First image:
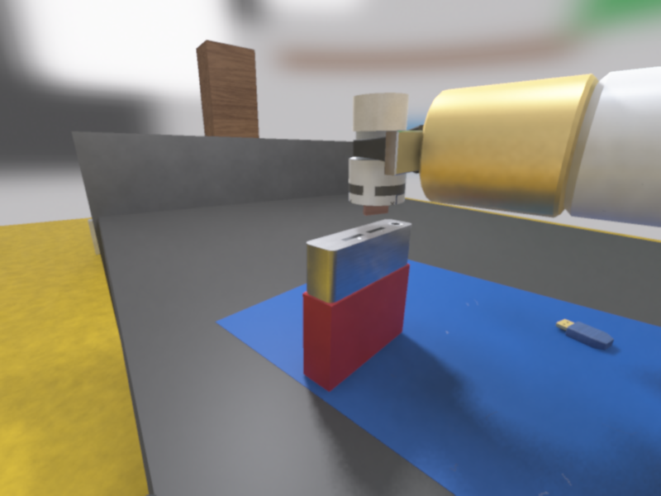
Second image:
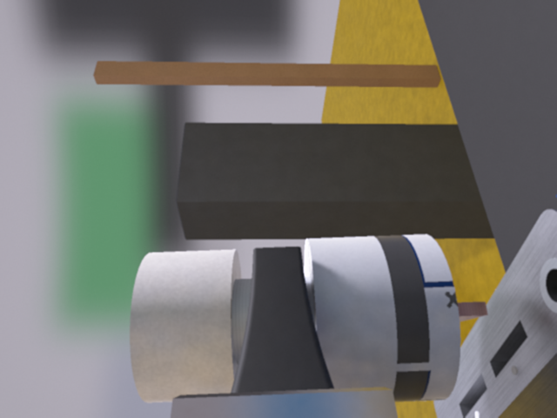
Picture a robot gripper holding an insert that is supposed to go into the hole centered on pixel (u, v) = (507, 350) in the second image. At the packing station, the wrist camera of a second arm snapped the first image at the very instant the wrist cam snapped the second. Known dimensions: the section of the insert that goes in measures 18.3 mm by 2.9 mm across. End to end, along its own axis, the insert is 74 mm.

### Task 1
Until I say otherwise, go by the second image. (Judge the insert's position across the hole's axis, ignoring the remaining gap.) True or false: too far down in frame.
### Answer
False

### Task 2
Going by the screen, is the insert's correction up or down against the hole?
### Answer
The correction is down on the screen.

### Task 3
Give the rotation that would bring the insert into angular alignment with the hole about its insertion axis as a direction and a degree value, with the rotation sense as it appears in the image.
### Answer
anticlockwise 27 deg

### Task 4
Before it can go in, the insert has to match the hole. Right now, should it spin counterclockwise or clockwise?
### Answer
counterclockwise

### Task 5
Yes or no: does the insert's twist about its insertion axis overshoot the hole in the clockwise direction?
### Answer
Yes

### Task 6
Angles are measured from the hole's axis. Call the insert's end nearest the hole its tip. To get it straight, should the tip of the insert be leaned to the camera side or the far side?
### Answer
Lean it 3° to the far side.

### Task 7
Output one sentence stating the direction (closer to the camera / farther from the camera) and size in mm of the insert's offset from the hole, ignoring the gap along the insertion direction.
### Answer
The insert is 3.5 mm closer to the camera.

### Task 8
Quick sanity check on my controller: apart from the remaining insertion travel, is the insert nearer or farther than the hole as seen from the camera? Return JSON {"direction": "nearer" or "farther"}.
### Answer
{"direction": "nearer"}

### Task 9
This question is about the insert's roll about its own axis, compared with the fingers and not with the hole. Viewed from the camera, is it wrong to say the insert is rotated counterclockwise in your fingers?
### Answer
Yes

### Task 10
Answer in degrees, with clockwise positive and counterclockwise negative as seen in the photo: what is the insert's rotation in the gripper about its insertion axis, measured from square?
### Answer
+26°
